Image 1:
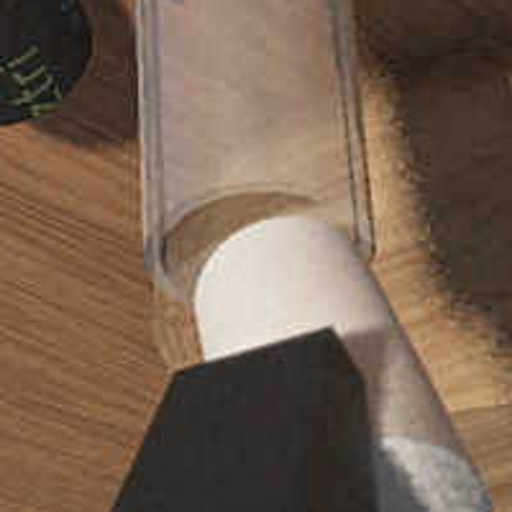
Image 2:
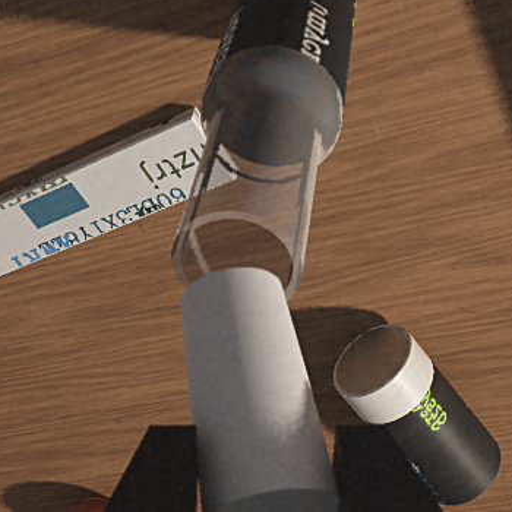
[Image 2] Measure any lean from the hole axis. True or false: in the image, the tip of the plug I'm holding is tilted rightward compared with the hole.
False

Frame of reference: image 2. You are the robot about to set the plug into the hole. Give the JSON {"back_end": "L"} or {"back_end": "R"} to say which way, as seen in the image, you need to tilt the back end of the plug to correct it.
{"back_end": "L"}

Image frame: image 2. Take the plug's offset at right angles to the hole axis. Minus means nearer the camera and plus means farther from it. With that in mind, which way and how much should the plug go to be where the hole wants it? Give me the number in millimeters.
-2.0 mm

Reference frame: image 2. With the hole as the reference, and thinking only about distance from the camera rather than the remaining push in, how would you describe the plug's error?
Further from the camera than the target

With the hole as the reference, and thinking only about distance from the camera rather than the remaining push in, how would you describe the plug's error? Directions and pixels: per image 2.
Further from the camera than the target

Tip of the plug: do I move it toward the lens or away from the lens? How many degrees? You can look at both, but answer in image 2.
Away from the lens, 14°

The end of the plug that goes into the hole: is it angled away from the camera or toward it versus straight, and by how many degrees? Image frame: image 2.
Toward the camera, 14°
